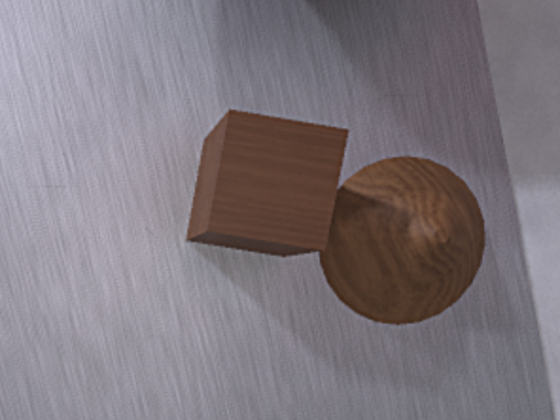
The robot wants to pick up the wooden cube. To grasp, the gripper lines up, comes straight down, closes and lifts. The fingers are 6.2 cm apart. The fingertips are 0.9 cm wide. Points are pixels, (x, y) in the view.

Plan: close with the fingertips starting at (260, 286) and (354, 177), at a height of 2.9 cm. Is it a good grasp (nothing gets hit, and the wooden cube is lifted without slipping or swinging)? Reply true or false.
false
